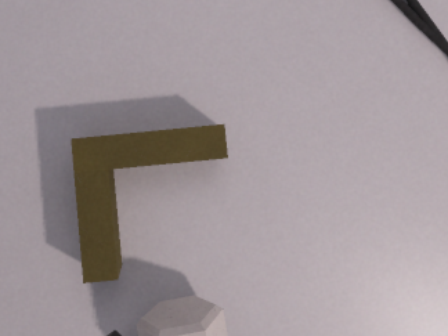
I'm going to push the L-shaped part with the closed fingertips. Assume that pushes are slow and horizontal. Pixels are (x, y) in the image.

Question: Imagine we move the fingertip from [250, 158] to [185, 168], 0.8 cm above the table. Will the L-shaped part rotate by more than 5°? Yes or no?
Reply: No
